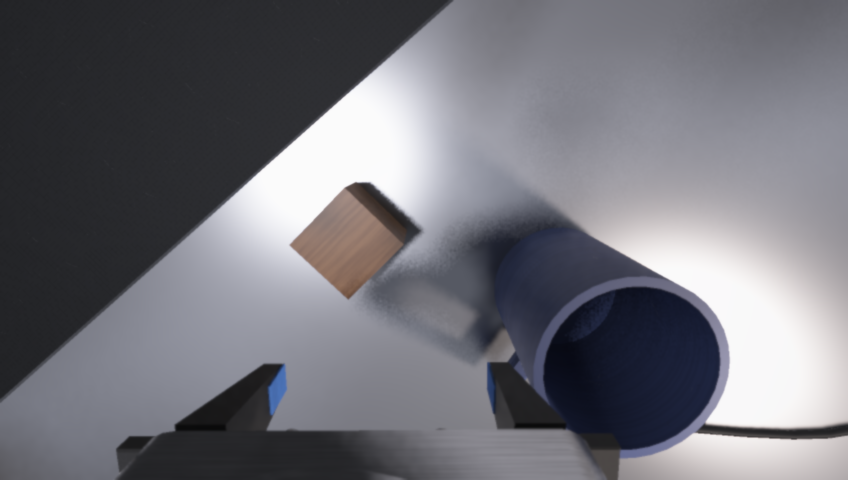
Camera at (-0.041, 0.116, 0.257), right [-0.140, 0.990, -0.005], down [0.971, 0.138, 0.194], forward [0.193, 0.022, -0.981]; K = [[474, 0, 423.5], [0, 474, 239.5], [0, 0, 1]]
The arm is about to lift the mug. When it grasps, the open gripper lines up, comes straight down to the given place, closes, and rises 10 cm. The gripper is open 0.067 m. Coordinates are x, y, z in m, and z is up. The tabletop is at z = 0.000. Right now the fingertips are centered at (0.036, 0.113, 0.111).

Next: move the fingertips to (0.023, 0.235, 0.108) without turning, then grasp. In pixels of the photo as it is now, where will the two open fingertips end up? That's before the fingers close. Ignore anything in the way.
(646, 385) and (844, 384)

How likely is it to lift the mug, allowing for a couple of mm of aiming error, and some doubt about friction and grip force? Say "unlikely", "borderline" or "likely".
unlikely
